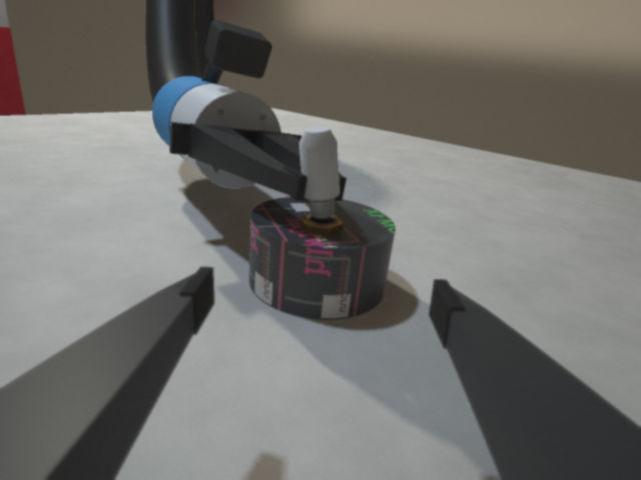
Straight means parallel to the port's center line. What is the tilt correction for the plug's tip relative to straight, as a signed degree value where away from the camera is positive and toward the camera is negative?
-6°
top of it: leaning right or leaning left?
left
